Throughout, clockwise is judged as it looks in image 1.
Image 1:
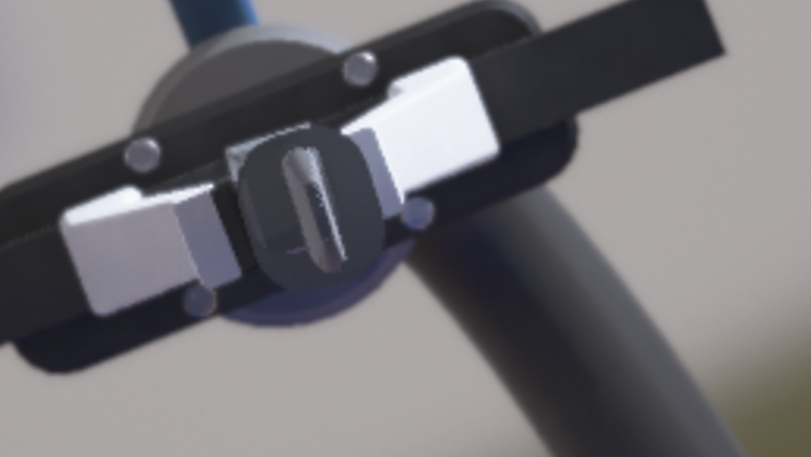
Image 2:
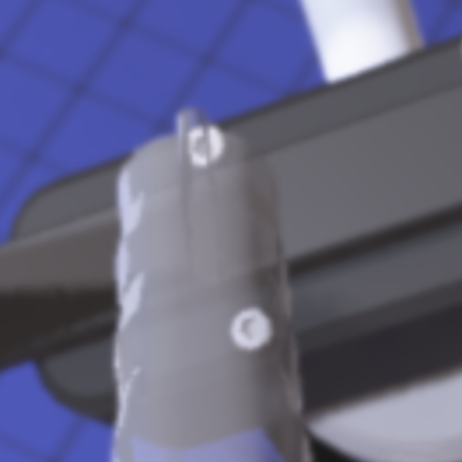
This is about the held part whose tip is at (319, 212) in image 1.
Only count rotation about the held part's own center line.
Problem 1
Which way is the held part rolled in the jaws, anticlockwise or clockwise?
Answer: Clockwise

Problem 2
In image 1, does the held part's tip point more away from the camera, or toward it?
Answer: Toward

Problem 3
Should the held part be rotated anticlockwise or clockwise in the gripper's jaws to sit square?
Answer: Anticlockwise
